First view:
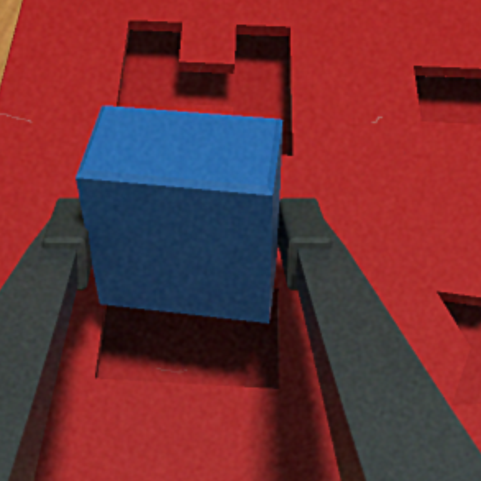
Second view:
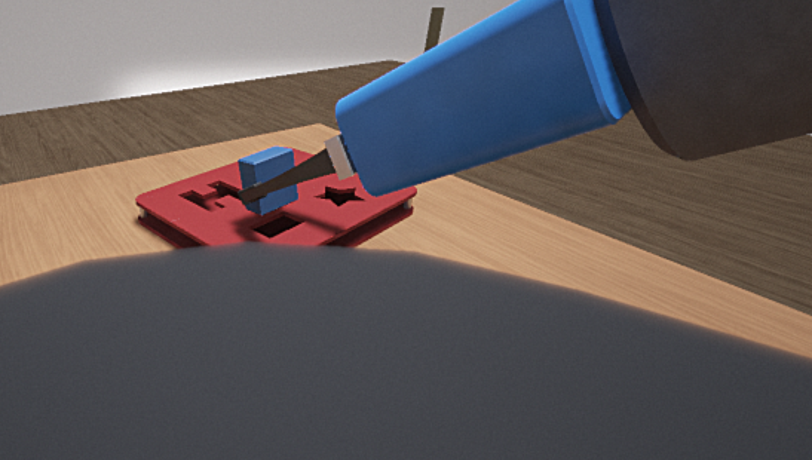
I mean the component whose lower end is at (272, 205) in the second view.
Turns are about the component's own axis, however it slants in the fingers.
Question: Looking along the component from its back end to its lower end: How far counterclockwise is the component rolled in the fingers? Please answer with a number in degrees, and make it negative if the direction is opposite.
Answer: -9.7
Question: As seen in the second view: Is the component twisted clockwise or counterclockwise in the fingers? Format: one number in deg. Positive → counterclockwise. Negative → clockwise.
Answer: -9.7
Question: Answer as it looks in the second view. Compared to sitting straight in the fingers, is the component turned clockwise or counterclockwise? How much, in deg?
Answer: 9.7° clockwise
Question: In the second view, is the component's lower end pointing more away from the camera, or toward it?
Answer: away
